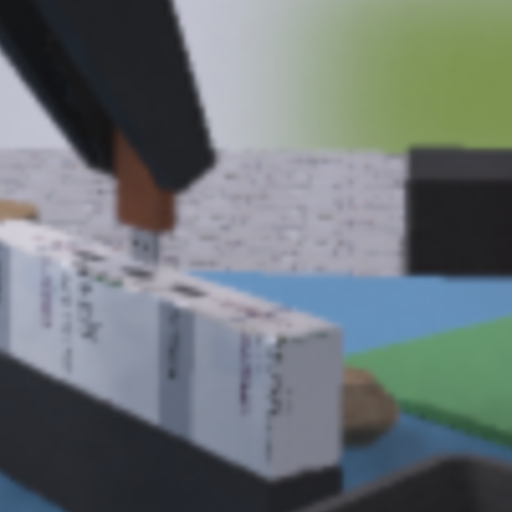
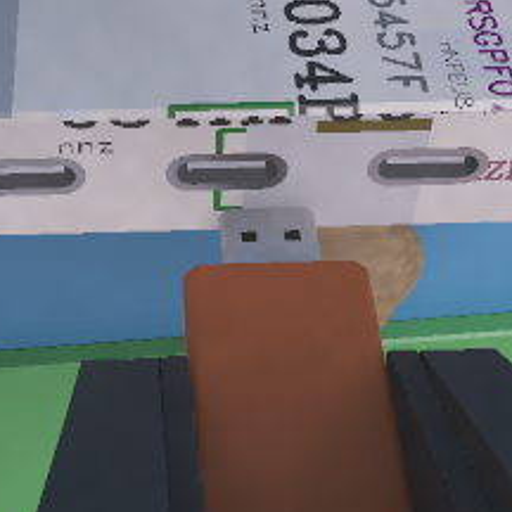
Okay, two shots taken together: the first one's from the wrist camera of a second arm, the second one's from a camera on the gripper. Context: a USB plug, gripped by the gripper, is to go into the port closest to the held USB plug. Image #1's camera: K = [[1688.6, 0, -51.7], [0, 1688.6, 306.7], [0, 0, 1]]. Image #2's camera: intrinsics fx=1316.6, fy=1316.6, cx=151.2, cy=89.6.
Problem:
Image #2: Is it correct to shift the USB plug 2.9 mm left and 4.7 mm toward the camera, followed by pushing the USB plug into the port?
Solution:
Yes. It's already straight, so go ahead.
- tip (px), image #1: (145, 260)
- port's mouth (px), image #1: (137, 273)
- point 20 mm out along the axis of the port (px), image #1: (137, 173)
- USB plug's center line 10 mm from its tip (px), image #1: (145, 211)
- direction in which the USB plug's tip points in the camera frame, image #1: [0.03, 0.97, 0.26]
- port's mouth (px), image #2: (226, 171)
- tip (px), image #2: (266, 215)
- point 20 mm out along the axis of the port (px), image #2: (246, 372)
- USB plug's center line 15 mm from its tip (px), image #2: (284, 362)
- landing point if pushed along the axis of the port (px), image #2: (264, 204)
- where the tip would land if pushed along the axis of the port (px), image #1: (145, 267)
